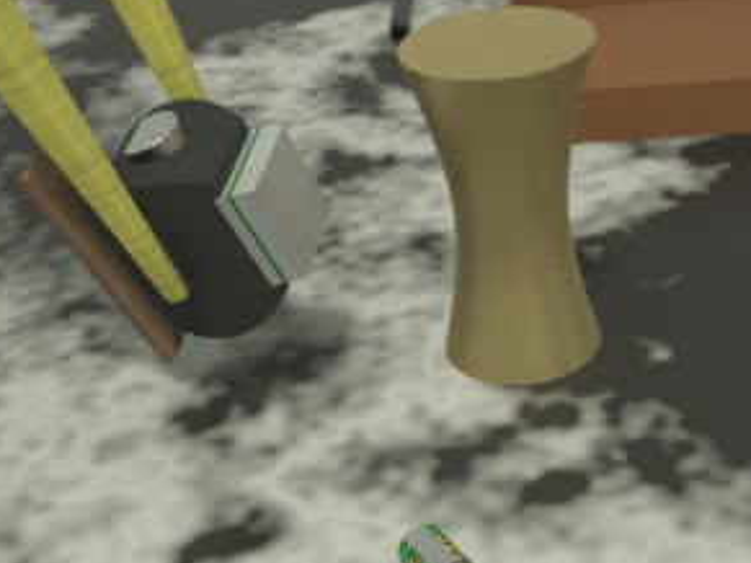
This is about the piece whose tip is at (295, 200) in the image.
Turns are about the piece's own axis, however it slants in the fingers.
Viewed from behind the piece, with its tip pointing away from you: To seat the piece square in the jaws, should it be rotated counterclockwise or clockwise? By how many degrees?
counterclockwise, 9°
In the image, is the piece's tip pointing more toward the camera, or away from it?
toward
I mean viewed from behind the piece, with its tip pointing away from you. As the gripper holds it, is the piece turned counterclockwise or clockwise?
clockwise
